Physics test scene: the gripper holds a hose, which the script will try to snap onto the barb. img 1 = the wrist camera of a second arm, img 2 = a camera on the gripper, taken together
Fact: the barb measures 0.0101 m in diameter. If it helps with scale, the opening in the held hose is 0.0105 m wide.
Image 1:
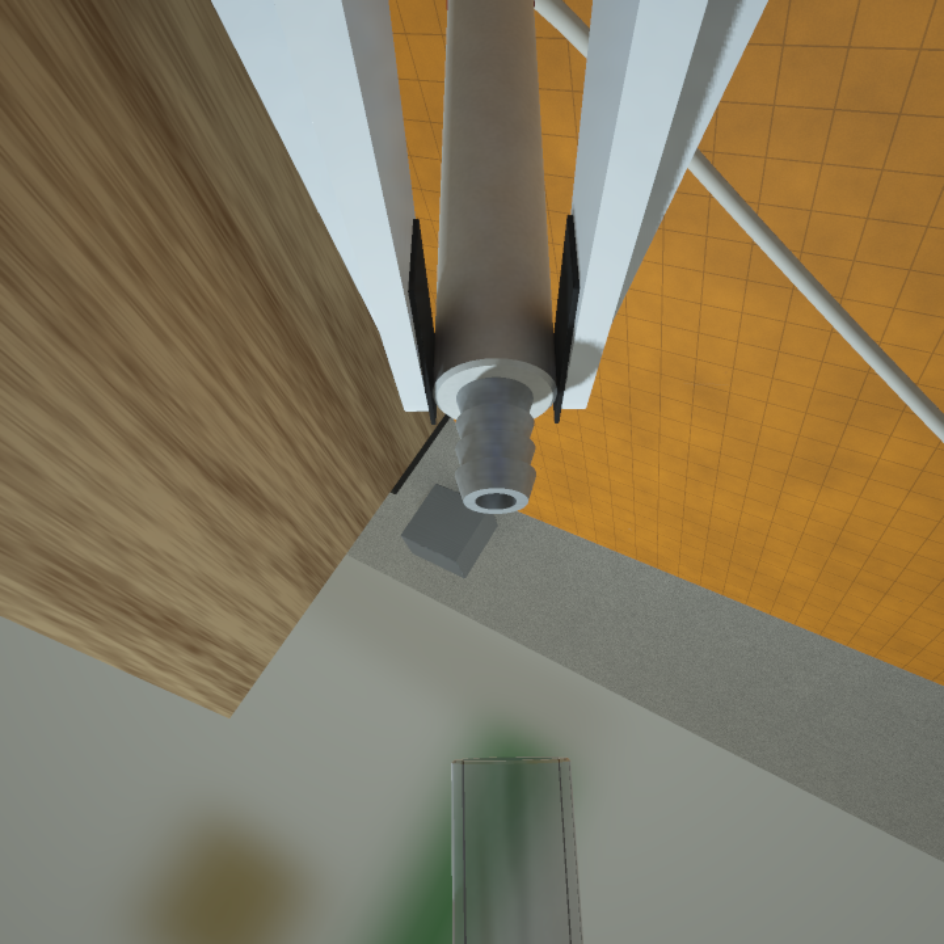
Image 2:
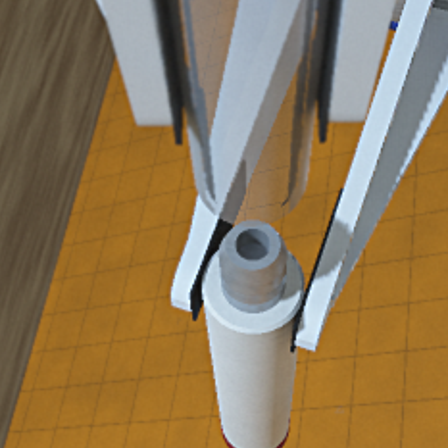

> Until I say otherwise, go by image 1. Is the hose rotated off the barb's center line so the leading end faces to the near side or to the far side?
near side
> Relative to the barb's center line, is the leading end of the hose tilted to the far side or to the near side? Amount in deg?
4° to the near side
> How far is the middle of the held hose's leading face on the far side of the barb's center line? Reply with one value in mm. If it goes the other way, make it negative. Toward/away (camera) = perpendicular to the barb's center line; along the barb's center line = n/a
+4.1
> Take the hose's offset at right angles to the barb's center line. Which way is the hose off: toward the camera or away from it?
Away from the camera, 4.1 mm.
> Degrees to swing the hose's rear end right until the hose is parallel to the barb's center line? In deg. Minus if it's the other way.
-1
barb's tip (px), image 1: (495, 501)
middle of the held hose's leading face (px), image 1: (510, 758)
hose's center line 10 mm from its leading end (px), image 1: (514, 865)
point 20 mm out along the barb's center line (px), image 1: (497, 672)
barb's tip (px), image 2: (252, 244)
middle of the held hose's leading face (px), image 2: (250, 175)
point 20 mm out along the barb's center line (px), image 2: (251, 177)
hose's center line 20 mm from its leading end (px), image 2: (249, 86)
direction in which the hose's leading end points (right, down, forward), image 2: [0.04, 0.35, 0.94]
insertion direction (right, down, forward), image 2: [0.04, 0.42, 0.91]
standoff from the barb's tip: 28.3 mm
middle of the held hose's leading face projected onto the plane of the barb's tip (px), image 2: (252, 272)
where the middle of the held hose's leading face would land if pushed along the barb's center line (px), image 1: (506, 514)
